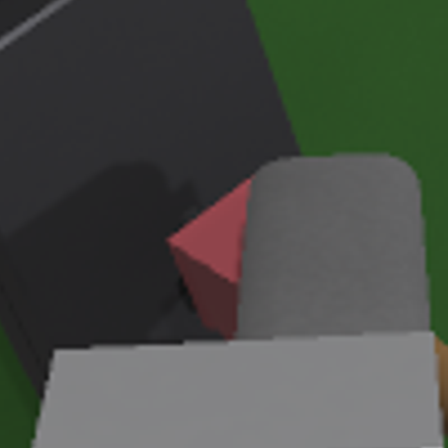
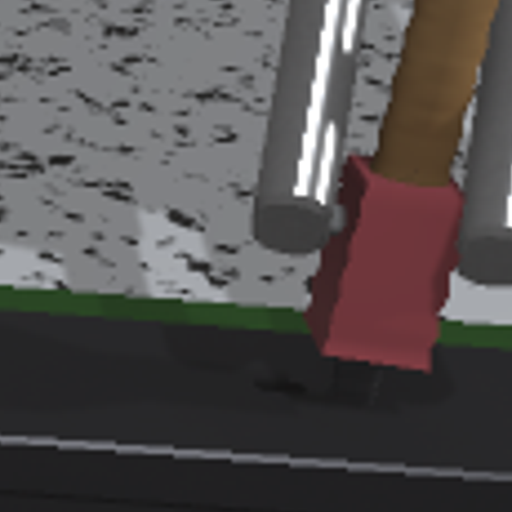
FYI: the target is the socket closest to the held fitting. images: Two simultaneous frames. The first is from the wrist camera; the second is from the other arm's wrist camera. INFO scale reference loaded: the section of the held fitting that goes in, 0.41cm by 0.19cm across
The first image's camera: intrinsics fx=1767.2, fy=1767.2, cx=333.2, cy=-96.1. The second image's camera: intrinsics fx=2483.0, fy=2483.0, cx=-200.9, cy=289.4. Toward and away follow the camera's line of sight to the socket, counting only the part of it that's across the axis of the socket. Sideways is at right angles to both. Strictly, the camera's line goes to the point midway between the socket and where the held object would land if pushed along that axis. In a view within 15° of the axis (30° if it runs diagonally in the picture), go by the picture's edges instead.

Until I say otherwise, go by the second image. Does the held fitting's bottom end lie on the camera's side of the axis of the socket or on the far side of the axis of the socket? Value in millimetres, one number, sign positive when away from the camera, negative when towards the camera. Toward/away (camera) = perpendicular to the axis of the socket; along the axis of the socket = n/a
0
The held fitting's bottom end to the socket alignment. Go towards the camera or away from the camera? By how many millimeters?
0 mm
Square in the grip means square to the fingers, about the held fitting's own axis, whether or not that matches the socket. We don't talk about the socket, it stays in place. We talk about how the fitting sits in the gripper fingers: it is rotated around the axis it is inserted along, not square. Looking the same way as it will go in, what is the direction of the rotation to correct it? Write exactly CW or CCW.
CW
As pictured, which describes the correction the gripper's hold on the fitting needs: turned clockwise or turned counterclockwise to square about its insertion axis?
It needs to be turned clockwise.
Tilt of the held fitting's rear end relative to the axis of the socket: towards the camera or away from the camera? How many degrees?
3° away
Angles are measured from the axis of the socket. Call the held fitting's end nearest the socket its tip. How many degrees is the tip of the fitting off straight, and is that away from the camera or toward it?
3°, toward the camera
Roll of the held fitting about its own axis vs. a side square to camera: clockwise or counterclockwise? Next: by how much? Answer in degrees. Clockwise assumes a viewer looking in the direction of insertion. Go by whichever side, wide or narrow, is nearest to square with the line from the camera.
Unclear from this view: somewhere between 3° clockwise and 40° counterclockwise. A closer look or another angle would help.
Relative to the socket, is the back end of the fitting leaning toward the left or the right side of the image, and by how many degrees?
Toward the right side, 4 degrees
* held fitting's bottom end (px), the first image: [193, 228]
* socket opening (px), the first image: [193, 290]
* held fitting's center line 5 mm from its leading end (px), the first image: [227, 250]
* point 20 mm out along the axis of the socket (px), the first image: [353, 399]
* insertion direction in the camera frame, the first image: [-0.65, -0.25, 0.71]
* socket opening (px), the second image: [280, 386]
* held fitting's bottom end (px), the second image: [349, 398]
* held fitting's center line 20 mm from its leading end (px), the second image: [408, 178]
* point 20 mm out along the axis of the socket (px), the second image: [319, 169]
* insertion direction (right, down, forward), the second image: [-0.09, 0.92, 0.39]
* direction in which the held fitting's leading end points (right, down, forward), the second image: [-0.16, 0.92, 0.35]
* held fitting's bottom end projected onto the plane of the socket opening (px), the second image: [349, 401]
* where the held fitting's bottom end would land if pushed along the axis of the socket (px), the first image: [191, 227]
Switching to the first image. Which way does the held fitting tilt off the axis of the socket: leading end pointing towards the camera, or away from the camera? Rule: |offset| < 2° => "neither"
away
